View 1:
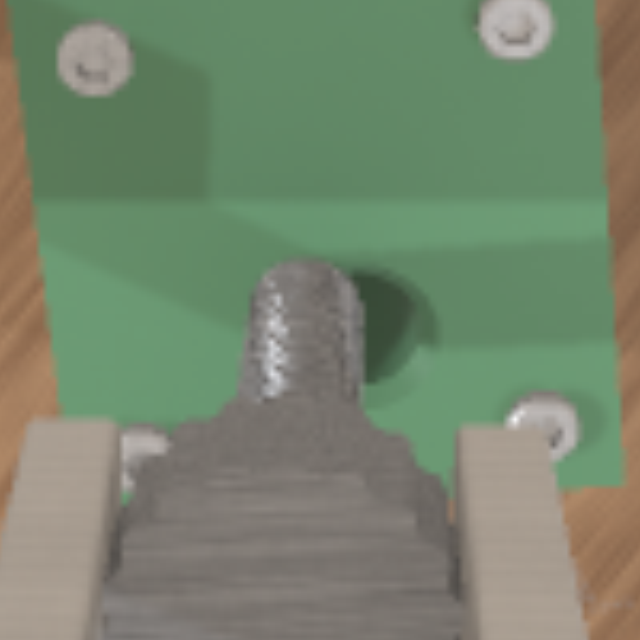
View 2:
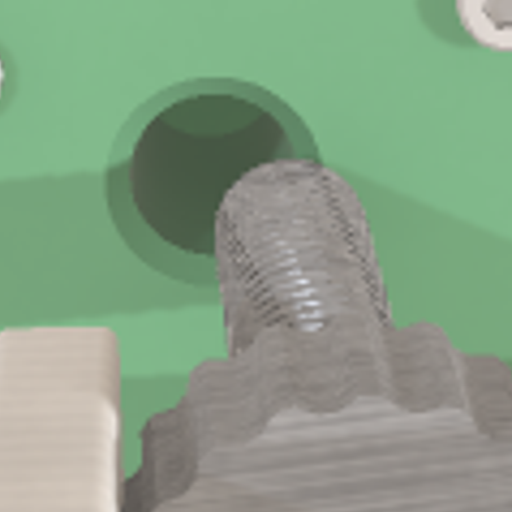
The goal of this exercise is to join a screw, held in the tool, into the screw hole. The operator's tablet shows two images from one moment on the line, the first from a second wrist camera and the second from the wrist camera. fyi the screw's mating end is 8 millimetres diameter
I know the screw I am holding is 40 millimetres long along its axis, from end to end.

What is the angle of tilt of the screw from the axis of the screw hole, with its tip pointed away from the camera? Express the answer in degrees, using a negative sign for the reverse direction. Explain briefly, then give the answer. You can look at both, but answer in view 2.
Tip at (289, 227)
30 mm back along its center line: (342, 498)
If it were straight, that would be at (316, 454)
The difference has a component of 46.4 px away from the camera
At about 22.46 px/mm, that's 46.4 / 22.46 = 2.1 mm
Its back end leans asin(2.1 / 30) = 4° that way, so its tip points towards the camera
=> -4

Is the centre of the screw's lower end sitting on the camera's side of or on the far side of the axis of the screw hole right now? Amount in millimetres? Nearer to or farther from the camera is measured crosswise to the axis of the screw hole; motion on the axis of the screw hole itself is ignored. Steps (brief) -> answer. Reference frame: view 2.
View 2: tip at (289, 227), screw hole at (214, 182)
View 1: tip at (305, 309), screw hole at (359, 338)
Let g be the gap along the axis, d the offset away from view 2's camera, and s the offset to the right in view 2
s ≈ 3.7 mm
In view 2 it looks 2.5 mm out along the axis: 0.3 g + 0.95 d - 0.04 s = 2.5
In view 1 it looks -2.1 mm out along the axis: 0.48 g - 0.88 d - 0.02 s = -2.1
Solving: g = 0.6 mm, d = 2.6 mm
=> far side, 2.6 mm

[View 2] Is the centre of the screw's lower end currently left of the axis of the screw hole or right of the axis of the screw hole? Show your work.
Tip at (289, 227), screw hole at (214, 182)
Gap along the axis ≈ 0.4 mm
Pushed straight in, it lands at (289, 225)
Its miss has a component of 71.1 px right
Scale that way ≈ 19.48 px/mm
Offset = 71.1 / 19.48 = 3.6 mm
=> right

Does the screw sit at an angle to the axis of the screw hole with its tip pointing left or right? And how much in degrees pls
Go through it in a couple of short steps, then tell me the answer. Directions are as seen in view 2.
Tip at (289, 227)
30 mm back along its center line: (342, 498)
If it were straight, that would be at (316, 454)
The difference has a component of 21.7 px right
At about 23.91 px/mm, that's 21.7 / 23.91 = 0.9 mm
Its back end leans asin(0.9 / 30) = 2° that way, so its tip points left
=> left, 2°

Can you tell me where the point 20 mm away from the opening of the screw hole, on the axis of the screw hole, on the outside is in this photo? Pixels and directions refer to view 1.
(367, 498)

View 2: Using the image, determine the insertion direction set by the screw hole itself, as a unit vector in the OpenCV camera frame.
[0.01, -0.20, 0.98]

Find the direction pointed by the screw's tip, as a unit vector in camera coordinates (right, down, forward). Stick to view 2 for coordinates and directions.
[-0.02, -0.26, 0.96]

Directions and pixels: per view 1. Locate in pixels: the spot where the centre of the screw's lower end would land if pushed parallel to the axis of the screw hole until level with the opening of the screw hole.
(305, 306)
